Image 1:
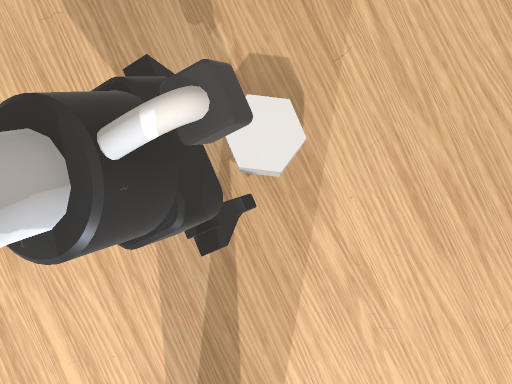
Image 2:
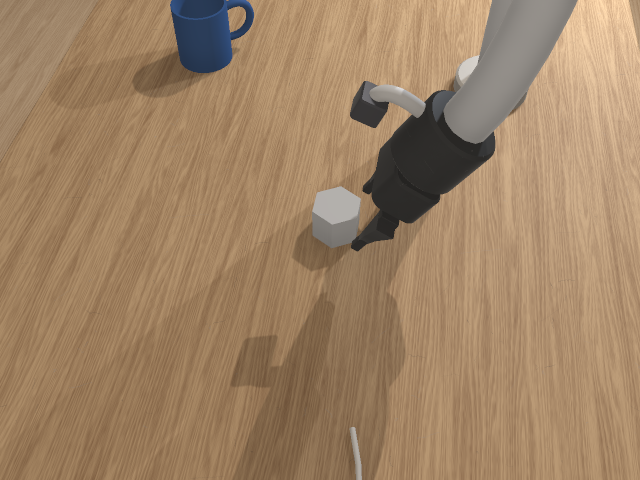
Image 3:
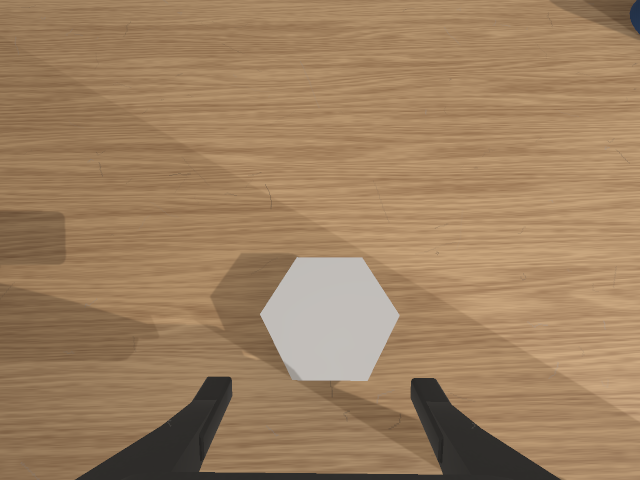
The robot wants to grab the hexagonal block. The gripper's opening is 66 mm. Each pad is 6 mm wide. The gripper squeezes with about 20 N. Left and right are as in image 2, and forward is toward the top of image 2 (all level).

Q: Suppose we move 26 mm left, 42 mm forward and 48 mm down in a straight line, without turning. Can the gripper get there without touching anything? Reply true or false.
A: false
